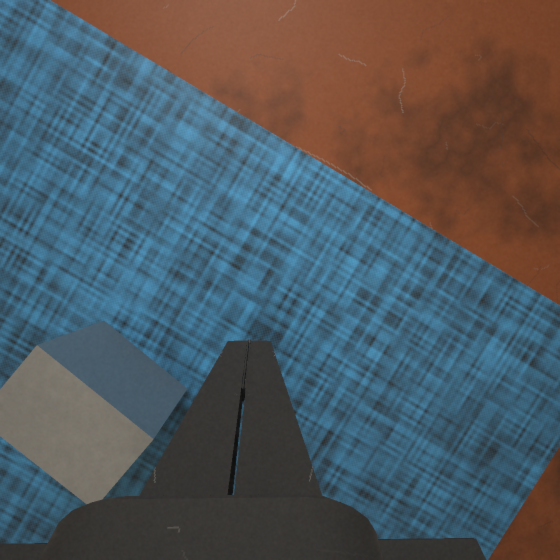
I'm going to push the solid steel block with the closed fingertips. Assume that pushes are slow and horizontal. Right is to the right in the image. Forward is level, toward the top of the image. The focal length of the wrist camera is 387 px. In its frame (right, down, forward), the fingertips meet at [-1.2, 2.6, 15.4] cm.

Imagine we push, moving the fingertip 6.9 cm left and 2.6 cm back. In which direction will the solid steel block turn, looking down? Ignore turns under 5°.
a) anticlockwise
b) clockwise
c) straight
b

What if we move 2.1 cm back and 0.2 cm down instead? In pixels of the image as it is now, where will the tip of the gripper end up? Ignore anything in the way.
[250, 394]
